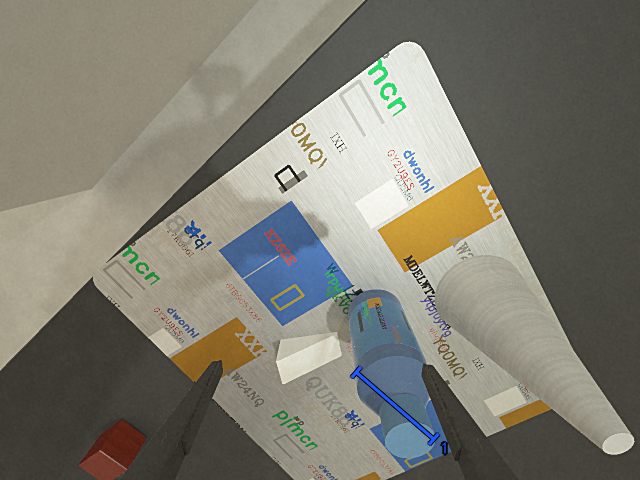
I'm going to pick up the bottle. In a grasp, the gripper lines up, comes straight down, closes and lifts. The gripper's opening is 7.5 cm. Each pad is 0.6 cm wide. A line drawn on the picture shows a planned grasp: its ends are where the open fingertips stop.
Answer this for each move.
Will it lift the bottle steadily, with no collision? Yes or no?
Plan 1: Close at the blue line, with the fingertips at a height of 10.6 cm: Yes
